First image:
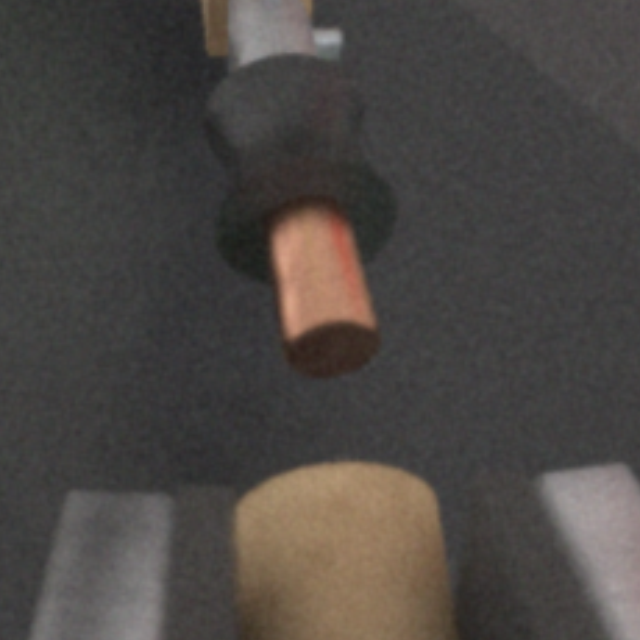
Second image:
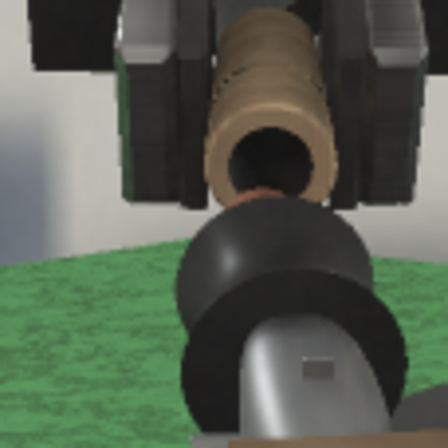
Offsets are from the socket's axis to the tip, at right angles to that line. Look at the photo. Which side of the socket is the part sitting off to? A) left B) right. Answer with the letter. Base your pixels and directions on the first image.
B
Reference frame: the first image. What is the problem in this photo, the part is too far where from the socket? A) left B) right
B
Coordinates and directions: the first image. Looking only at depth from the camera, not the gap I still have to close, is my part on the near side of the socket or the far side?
It's on the far side.
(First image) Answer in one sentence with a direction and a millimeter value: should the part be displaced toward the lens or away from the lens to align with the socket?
It should be displaced 1 mm toward the lens.
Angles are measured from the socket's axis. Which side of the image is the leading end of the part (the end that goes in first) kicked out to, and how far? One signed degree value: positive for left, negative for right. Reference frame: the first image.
-4°
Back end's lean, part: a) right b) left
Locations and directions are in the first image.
b
